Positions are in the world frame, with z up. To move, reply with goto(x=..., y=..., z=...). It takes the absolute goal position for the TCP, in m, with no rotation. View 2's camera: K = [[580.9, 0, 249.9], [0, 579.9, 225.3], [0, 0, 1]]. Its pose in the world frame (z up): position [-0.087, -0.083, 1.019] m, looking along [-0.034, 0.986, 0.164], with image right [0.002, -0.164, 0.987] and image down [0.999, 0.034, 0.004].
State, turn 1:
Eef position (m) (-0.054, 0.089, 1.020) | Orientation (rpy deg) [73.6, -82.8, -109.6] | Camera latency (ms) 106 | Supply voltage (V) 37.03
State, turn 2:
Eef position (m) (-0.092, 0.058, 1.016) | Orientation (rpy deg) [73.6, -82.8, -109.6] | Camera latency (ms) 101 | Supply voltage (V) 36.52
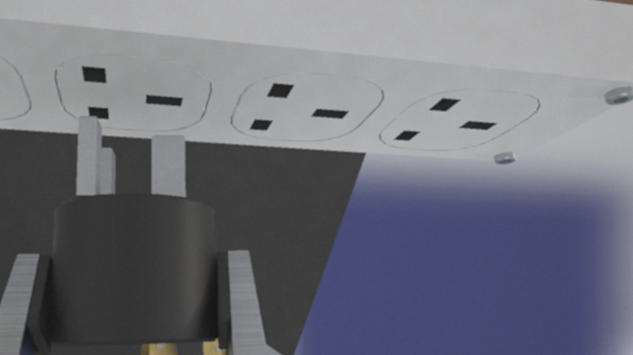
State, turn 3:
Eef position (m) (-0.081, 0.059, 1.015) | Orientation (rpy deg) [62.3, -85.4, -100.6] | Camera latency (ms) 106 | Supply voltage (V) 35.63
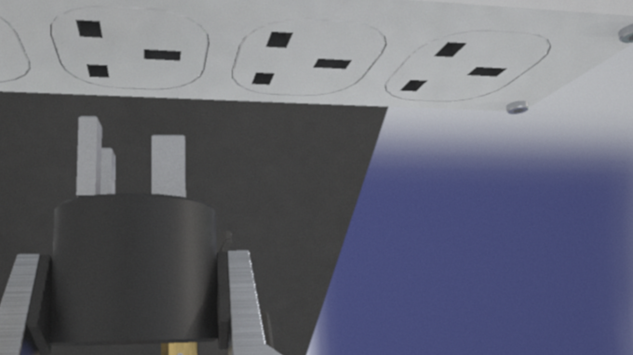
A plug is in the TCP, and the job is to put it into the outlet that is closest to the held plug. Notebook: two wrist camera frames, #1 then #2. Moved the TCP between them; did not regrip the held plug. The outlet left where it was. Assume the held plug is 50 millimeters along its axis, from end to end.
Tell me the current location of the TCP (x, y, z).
(-0.081, 0.059, 1.015)

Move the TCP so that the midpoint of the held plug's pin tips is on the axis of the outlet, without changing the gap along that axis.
goto(x=-0.081, y=0.059, z=1.013)

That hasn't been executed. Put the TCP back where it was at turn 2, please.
goto(x=-0.092, y=0.058, z=1.016)
